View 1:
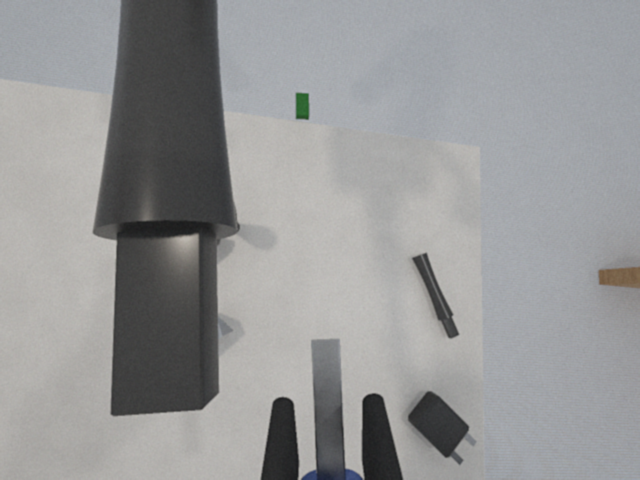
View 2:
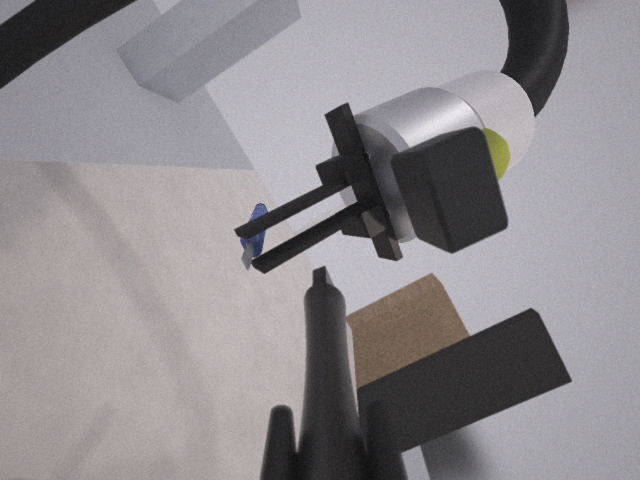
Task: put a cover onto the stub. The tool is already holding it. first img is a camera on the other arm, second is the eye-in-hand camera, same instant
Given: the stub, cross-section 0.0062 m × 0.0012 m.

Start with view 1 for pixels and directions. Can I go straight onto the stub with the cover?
Not yet. Tilt the cover's back end 8.0° towards the camera, pivoting on its leading end. Shift the cover 24.5 mm right and 23.5 mm away from the camera. Then guide it straight on.

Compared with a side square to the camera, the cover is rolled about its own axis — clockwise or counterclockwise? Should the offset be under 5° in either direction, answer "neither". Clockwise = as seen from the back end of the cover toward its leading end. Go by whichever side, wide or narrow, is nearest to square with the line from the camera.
clockwise
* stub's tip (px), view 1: x=325, y=339
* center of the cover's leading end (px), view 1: x=168, y=405
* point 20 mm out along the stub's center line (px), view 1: x=321, y=245
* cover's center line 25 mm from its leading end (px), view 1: x=170, y=210
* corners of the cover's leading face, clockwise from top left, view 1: x=108, y=417, x=138, y=400, x=220, y=394, x=203, y=411
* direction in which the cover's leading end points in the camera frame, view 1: [0.07, 0.98, -0.16]
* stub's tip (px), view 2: x=245, y=263
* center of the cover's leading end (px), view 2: x=323, y=278
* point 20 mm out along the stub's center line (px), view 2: x=239, y=281
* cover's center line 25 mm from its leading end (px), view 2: x=324, y=308
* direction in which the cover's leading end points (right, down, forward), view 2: [-0.01, -0.33, 0.94]
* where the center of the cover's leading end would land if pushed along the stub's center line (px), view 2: x=323, y=277
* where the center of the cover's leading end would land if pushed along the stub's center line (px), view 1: x=168, y=410
